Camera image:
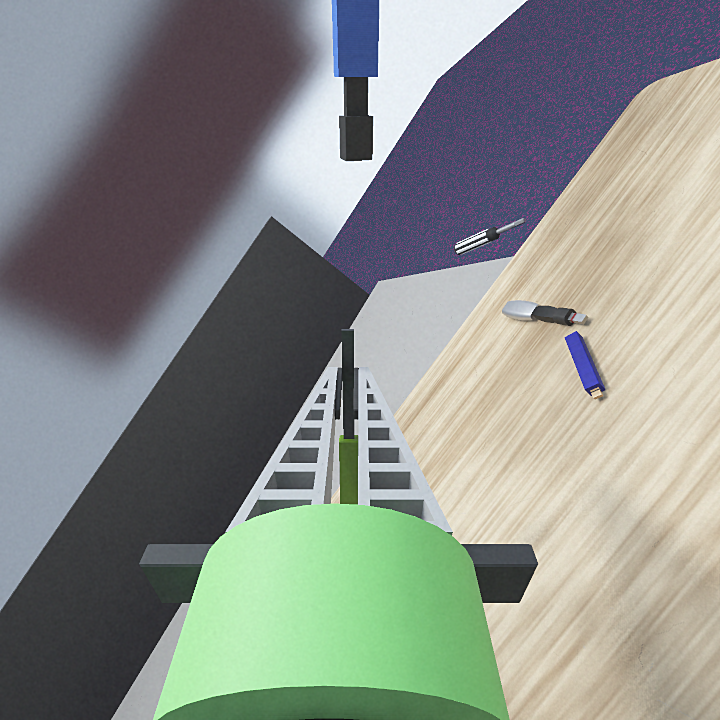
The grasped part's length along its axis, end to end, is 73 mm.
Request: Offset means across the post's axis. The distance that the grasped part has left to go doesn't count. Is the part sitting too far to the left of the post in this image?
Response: No

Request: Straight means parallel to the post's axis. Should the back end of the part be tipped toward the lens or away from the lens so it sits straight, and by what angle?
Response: Away from the lens, 14°

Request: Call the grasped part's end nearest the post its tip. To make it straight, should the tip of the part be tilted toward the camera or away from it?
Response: The tip should be tilted 14° toward the camera.
